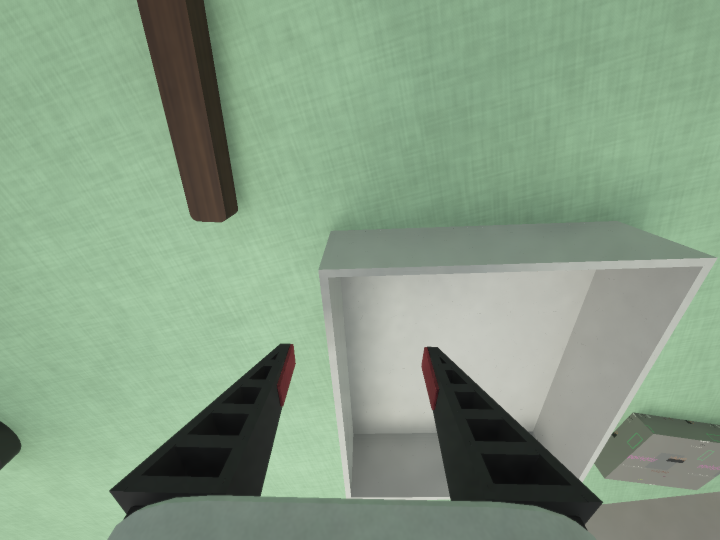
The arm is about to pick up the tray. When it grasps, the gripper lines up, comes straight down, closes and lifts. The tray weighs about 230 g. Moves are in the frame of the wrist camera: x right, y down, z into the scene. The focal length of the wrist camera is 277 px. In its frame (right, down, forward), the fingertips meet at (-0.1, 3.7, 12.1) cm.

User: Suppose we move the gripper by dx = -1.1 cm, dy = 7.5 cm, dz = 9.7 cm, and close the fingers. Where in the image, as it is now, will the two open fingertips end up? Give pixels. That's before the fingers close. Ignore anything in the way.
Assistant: (309, 411) and (381, 413)

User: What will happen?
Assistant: It's held firmly, and lifts cleanly.
